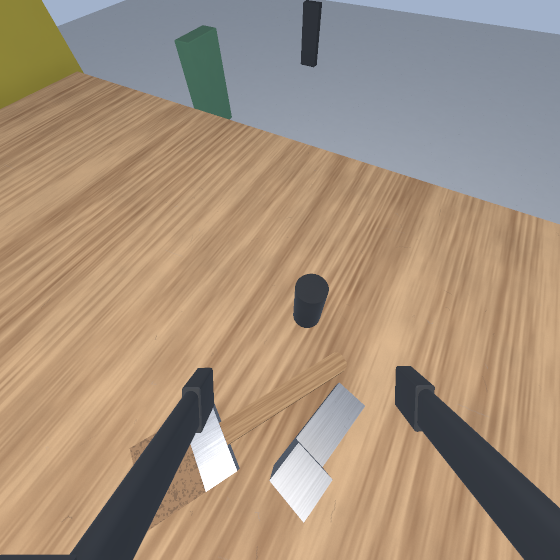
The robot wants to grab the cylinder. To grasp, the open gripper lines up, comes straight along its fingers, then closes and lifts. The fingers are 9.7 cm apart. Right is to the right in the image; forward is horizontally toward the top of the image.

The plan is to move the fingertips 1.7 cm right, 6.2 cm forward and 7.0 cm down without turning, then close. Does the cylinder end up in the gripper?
No

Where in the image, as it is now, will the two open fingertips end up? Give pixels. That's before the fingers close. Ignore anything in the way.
(261, 322) and (368, 321)

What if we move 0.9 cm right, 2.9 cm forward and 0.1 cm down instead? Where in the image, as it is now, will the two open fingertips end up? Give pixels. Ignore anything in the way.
(235, 335) and (397, 333)

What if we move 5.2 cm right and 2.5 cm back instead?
(313, 442) and (515, 441)

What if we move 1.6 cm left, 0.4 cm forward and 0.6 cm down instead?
(189, 380) and (360, 378)

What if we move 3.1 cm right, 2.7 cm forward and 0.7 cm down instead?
(272, 341) and (431, 339)

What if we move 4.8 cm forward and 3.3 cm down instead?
(233, 322) and (363, 321)

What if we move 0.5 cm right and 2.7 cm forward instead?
(228, 337) and (393, 335)

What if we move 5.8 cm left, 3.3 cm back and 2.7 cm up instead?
(33, 471) and (286, 470)

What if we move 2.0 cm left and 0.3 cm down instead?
(179, 387) and (355, 386)
